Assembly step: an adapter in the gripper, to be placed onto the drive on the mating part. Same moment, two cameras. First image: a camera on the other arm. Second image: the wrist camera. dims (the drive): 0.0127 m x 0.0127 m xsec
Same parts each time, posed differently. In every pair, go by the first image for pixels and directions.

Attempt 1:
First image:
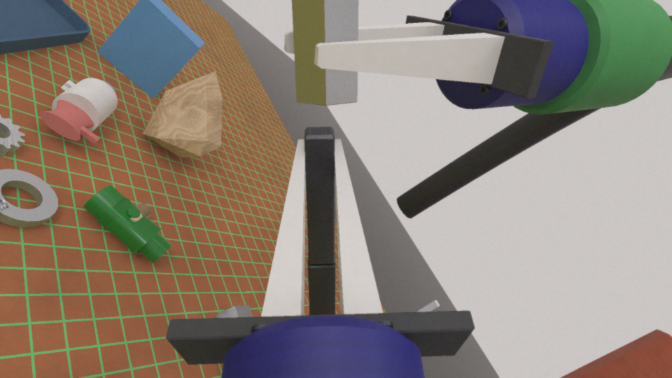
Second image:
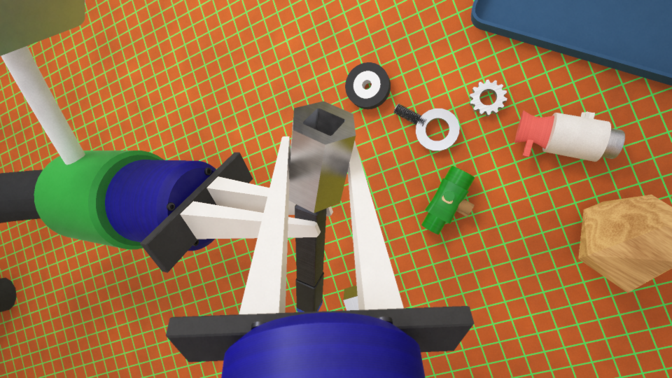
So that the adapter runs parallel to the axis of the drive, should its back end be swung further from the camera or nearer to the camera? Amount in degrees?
Nearer, 5°

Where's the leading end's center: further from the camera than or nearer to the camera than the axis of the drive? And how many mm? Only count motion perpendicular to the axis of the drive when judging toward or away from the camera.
Further, 3.1 mm
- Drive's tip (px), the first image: (319, 130)
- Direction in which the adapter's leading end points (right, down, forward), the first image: [0.01, 0.92, 0.39]

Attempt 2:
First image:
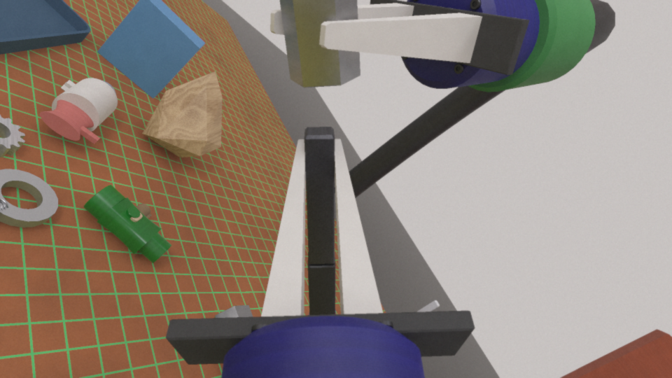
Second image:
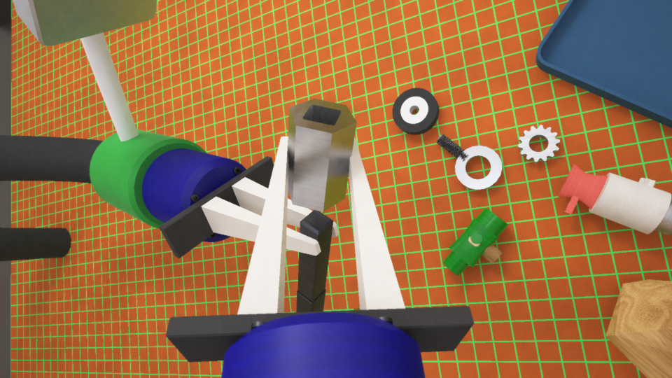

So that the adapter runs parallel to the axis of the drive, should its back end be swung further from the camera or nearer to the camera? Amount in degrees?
Further, 2°

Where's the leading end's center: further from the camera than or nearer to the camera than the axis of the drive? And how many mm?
Nearer, 0.1 mm
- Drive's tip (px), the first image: (319, 130)
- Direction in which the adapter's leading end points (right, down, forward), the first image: [0.08, 0.86, 0.51]
